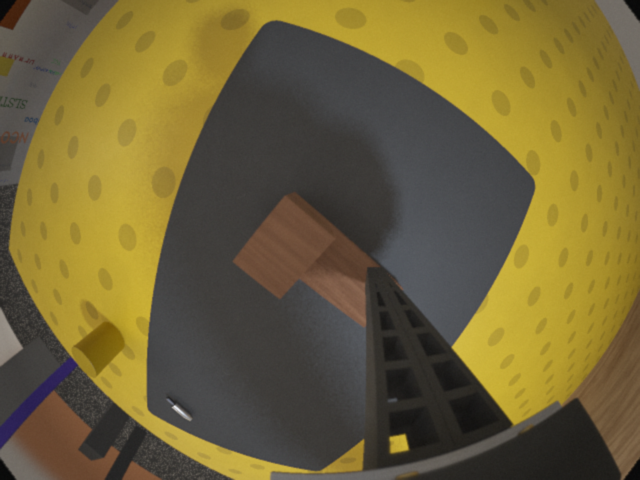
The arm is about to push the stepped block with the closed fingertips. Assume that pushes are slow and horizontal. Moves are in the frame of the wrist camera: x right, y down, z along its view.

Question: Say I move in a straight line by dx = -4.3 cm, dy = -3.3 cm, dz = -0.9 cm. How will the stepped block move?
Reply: It slides, and turns counterclockwise by about 15° (seen from above).

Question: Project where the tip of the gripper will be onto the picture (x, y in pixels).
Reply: [301, 221]

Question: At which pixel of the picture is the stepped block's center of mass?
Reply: [309, 252]

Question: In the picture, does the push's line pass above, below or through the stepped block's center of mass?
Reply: Above it

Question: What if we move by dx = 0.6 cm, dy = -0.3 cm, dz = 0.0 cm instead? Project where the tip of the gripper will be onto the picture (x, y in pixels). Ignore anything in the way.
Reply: [383, 270]

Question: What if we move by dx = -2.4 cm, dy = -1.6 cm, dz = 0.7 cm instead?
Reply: [332, 250]

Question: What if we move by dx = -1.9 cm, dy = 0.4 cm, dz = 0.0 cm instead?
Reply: [342, 283]
